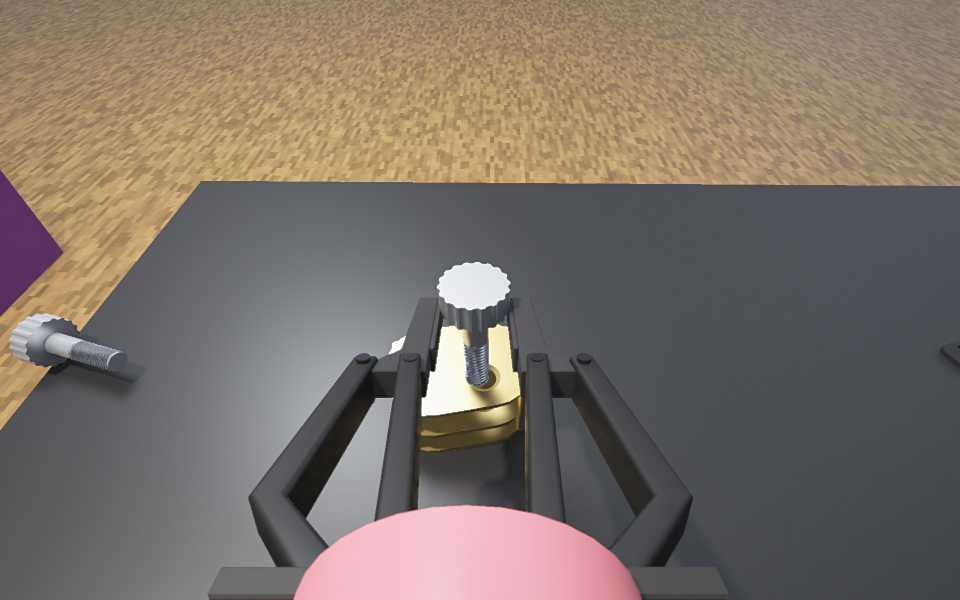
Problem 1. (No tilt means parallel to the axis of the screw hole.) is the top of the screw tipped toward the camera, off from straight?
no
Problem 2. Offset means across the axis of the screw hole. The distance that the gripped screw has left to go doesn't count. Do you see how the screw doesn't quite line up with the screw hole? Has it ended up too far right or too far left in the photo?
It's ended up too far left.
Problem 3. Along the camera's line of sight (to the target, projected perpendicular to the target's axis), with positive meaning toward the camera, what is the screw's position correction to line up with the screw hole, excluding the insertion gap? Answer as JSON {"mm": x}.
{"mm": -2.1}
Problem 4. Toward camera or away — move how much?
2.1 mm away from the camera.
